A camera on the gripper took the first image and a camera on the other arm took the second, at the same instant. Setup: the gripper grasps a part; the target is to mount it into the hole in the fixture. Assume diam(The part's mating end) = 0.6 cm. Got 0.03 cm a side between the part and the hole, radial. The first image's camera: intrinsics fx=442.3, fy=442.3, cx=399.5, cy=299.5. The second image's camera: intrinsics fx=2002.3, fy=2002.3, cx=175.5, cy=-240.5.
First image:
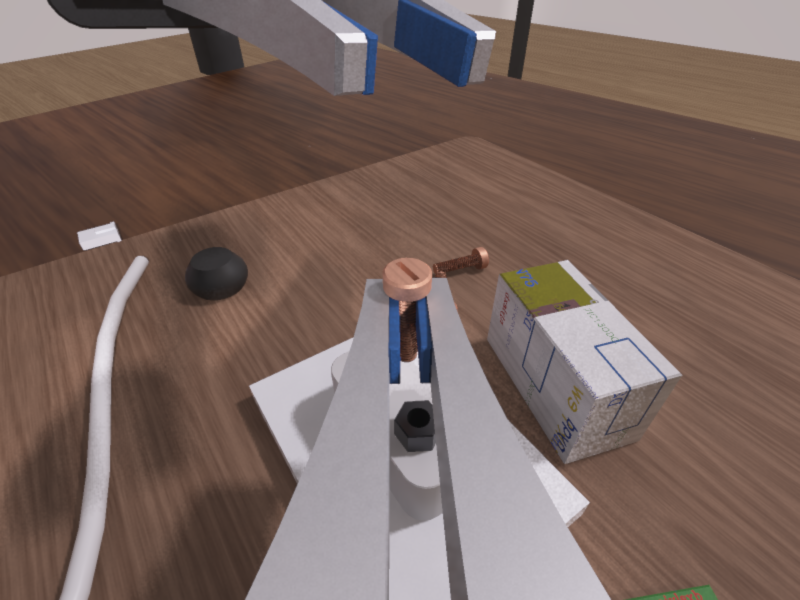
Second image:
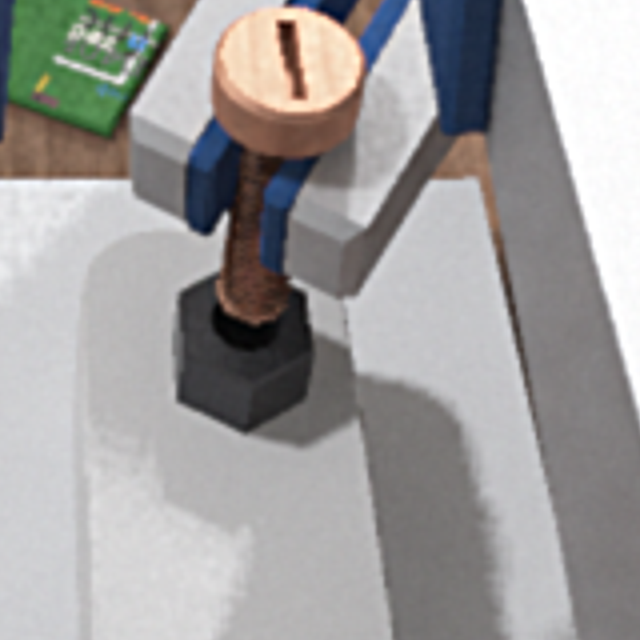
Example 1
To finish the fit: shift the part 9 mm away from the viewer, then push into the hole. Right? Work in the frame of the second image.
Yes. It's already straight, so go ahead.
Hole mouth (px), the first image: (418, 417)
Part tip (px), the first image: (406, 354)
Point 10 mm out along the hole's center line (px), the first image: (419, 395)
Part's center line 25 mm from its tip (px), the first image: (407, 283)
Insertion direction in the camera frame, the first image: [0.00, 0.75, 0.66]
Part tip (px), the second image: (252, 292)
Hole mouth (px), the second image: (246, 320)
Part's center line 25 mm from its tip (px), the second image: (286, 90)
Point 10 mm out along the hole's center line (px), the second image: (257, 253)
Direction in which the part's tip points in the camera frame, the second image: [-0.08, 0.77, 0.63]
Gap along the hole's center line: 17 mm
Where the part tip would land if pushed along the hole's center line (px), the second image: (233, 407)
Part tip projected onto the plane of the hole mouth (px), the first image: (406, 392)

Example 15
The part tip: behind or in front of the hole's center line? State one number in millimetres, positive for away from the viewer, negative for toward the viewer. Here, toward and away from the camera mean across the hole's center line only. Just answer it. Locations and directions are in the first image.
+8

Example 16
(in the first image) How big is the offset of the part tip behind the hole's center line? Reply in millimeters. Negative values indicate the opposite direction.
+8
